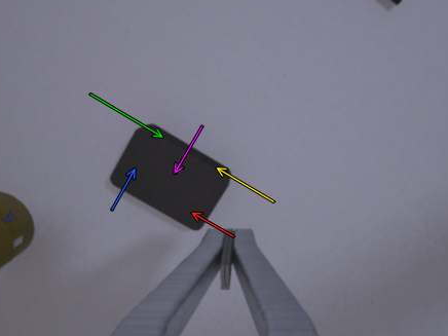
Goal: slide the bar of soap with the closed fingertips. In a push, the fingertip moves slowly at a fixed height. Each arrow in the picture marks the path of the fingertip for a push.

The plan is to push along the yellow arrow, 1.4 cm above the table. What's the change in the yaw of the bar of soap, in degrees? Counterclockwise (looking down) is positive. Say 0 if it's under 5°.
16

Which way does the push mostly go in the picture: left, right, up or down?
left
